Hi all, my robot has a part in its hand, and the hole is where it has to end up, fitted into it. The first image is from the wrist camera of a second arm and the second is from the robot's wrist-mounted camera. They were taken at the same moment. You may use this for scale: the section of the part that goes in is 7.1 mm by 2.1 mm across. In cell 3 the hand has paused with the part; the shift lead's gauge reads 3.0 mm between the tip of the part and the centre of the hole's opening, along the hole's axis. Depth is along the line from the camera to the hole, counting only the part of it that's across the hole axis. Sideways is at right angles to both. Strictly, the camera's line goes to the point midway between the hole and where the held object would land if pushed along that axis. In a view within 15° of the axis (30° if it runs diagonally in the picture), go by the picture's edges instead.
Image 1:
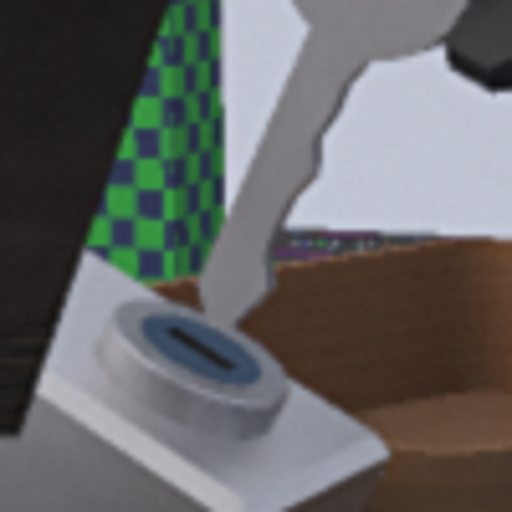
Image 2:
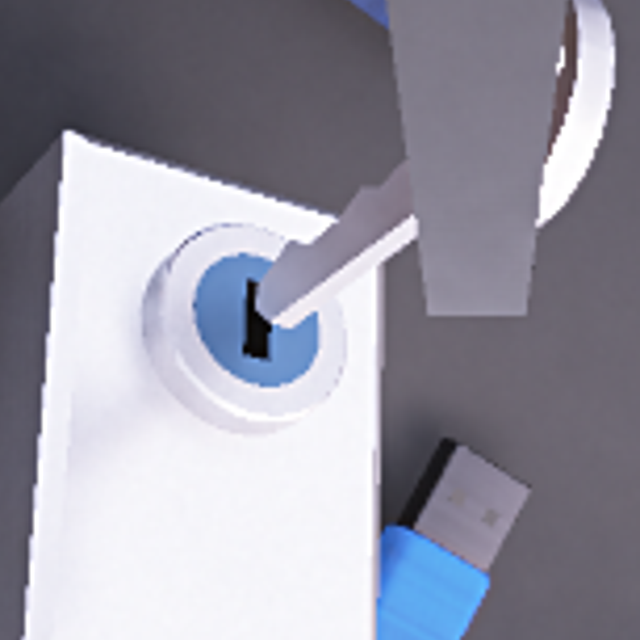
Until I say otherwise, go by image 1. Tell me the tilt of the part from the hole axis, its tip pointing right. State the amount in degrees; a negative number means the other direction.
1.1
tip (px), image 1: (220, 324)
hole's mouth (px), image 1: (201, 349)
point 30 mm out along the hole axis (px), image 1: (324, 85)
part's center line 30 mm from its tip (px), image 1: (339, 56)
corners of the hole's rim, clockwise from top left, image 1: (163, 331), (176, 327), (238, 367), (226, 372)
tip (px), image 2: (266, 301)
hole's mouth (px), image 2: (257, 320)
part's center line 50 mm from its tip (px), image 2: (592, 50)
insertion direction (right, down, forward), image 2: [-0.55, 0.30, 0.78]
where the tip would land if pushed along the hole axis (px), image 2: (250, 313)
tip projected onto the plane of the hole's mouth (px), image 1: (208, 350)
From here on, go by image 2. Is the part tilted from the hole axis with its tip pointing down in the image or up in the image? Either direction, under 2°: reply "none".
none
